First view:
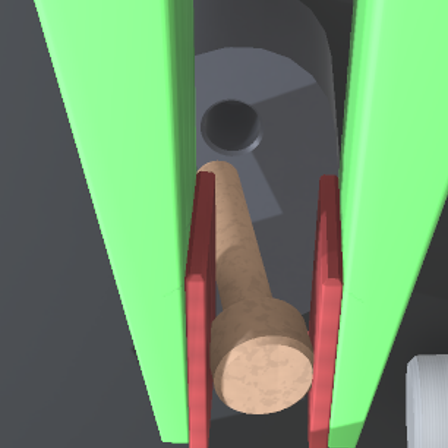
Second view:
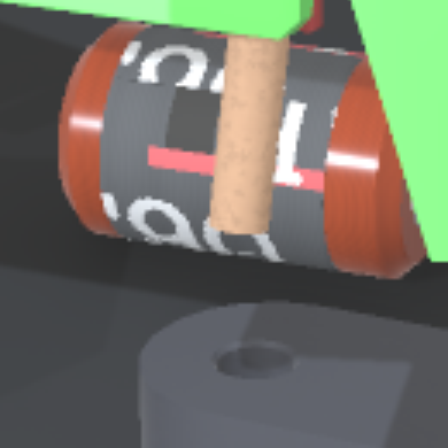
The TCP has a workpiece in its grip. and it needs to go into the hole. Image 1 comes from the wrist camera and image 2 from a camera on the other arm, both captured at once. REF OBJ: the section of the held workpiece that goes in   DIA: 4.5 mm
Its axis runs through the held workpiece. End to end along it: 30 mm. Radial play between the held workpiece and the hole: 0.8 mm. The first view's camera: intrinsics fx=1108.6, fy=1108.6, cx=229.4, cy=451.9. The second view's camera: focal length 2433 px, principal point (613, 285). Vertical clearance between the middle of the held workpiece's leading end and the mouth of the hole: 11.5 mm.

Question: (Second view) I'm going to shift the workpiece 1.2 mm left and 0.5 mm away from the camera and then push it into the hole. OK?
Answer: Not yet. That move goes the wrong way. Swing the workpiece's tail end 6 degrees left and 9 degrees toward the camera, pivoting on its tip. Move the workpiece 1.2 mm right and 0.5 mm away from the camera. Then slide it straight in.
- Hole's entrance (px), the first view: (232, 128)
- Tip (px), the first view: (216, 180)
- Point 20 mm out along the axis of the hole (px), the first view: (223, 236)
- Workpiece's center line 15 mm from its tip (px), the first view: (239, 271)
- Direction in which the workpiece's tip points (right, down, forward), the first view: [-0.15, -0.72, 0.68]
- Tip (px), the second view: (238, 226)
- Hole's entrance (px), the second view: (255, 359)
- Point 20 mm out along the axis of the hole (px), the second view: (253, 118)
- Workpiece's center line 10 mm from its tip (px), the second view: (252, 97)
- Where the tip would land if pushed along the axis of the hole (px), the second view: (240, 362)
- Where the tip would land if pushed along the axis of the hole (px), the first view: (221, 122)

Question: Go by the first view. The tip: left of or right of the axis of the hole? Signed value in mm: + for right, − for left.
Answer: -1.2

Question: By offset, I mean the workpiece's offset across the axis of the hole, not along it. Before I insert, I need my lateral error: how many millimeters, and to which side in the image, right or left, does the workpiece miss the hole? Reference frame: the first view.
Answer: 1.2 mm, left

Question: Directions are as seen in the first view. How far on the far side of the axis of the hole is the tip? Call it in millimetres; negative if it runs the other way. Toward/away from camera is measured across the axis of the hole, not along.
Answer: -0.6

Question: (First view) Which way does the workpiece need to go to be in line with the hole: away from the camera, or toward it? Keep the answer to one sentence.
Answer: It needs to go away from the camera.
